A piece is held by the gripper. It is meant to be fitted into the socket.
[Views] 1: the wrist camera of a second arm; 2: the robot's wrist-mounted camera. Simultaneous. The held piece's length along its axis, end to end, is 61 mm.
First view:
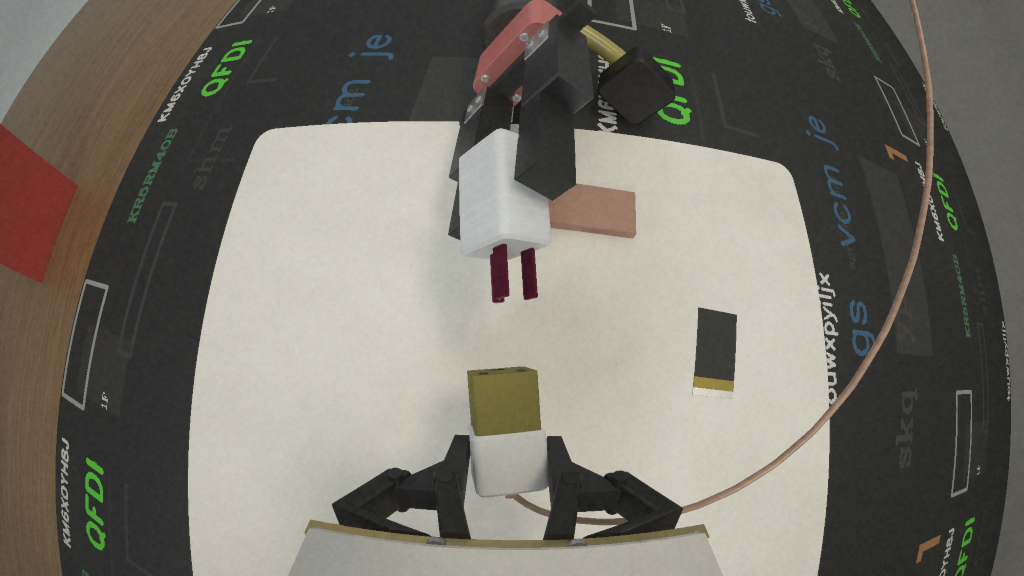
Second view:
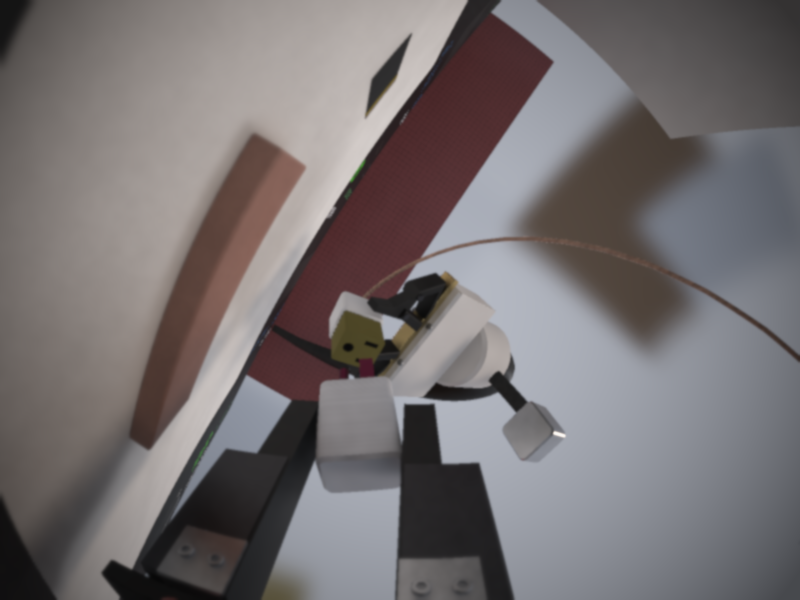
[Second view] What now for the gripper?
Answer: Tilt the piece's rear end 2° away from the camera, pivoting on its leading end. Turn it 28° clockwise, as seen from its rear end. Shift the piece 2.0 mm right and 7.0 mm away from the camera. Then push it straight in.
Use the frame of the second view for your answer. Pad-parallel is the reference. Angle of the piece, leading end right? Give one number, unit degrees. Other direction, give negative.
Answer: -9
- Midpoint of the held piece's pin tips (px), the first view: (508, 300)
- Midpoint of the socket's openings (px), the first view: (500, 370)
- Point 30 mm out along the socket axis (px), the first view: (494, 284)
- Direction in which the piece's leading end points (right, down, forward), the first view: [0.06, 0.99, -0.16]
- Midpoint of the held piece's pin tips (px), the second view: (356, 370)
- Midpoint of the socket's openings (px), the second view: (358, 350)
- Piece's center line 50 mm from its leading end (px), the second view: (360, 453)
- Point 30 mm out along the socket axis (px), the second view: (361, 388)
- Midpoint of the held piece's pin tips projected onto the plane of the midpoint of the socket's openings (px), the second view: (353, 340)
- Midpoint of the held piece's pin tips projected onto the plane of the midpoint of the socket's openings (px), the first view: (512, 368)
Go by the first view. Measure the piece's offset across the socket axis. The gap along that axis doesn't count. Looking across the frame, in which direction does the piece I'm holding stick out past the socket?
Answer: To the right.
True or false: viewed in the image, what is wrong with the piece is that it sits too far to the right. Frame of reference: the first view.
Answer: True
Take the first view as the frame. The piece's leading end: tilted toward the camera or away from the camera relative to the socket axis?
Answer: Toward
